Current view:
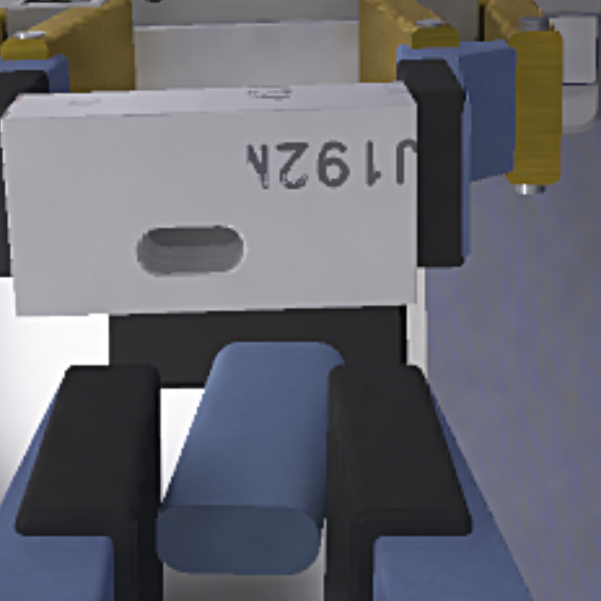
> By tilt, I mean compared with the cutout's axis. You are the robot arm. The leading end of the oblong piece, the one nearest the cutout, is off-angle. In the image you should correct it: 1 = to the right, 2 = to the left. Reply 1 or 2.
2
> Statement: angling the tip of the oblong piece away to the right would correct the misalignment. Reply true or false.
false
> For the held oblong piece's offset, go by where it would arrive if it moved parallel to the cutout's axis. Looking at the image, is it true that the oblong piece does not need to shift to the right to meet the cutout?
Yes
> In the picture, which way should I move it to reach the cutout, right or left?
left
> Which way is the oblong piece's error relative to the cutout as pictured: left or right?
Right
